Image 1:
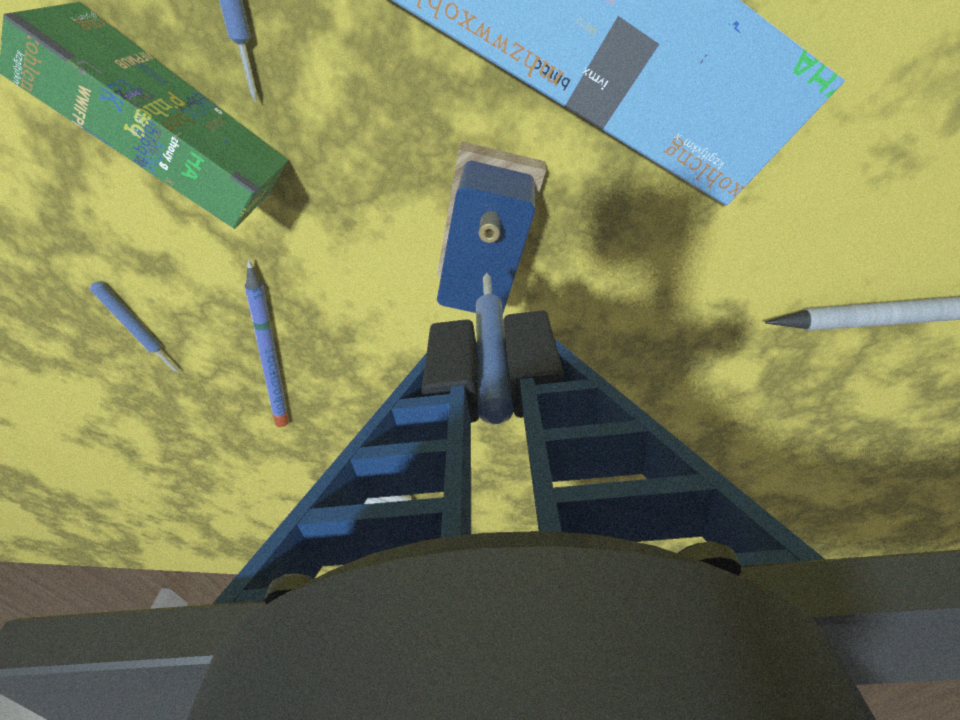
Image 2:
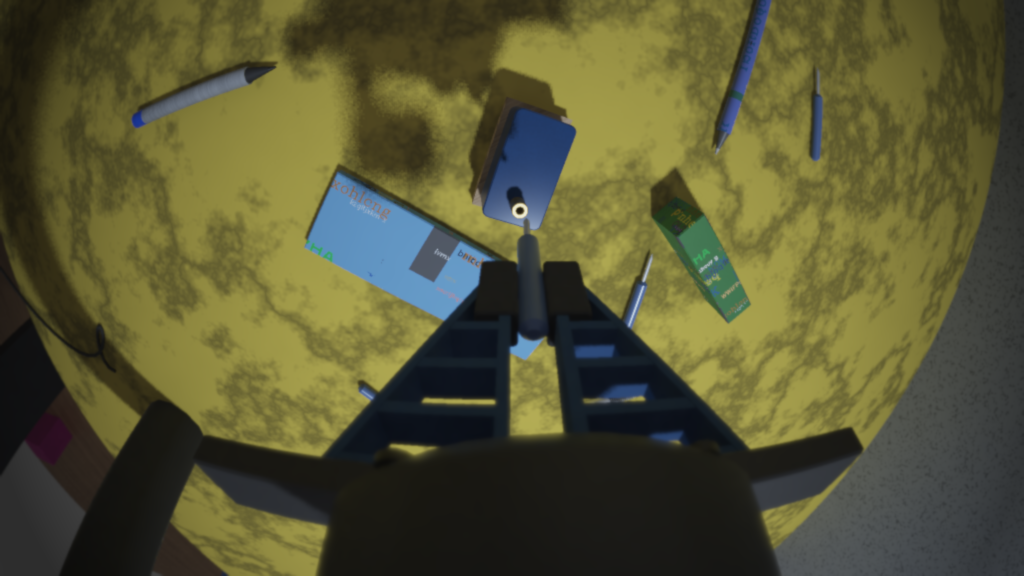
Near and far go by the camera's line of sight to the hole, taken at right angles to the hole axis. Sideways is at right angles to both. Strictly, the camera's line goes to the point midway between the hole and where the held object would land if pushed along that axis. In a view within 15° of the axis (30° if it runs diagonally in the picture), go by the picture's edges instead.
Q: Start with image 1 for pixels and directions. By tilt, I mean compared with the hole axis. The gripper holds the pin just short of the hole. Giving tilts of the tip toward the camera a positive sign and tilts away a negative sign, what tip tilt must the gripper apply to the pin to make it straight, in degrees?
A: +7°
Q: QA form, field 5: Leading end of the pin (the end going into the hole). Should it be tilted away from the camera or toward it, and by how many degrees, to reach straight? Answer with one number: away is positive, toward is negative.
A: -7°
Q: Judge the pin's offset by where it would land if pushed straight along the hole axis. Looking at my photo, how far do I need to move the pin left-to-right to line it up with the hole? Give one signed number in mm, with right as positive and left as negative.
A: -0.7 mm
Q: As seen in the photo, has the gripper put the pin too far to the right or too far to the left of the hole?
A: It has put it too far to the right.
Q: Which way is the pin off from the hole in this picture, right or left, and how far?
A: Right, 0.7 mm
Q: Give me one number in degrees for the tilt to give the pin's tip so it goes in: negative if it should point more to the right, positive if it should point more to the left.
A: -5°
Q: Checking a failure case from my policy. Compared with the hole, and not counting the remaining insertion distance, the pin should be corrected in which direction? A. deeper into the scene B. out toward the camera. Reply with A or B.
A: B
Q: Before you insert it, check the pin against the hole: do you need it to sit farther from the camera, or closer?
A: Closer
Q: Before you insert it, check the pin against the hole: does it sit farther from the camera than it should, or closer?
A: Farther
